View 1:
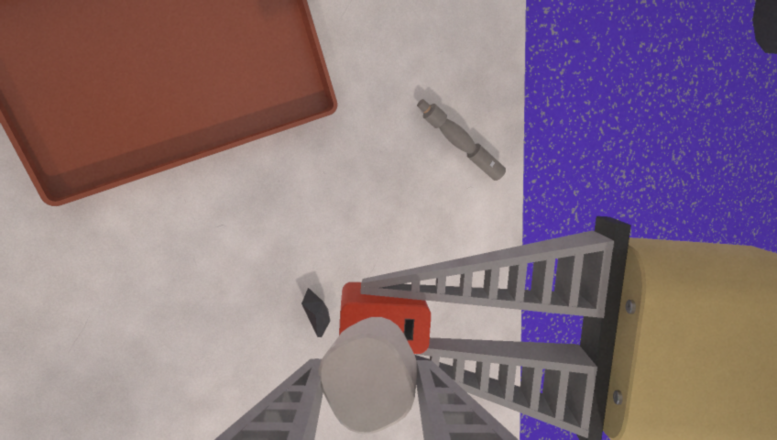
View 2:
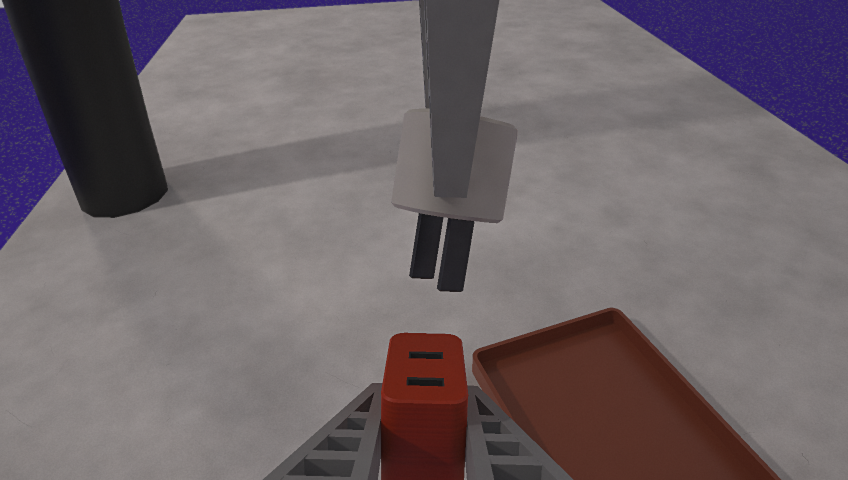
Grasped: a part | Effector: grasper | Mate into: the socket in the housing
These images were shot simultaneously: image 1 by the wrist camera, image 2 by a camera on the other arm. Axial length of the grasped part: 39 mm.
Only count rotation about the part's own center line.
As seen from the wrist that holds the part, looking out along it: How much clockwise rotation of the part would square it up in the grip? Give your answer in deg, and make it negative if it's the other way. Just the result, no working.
29
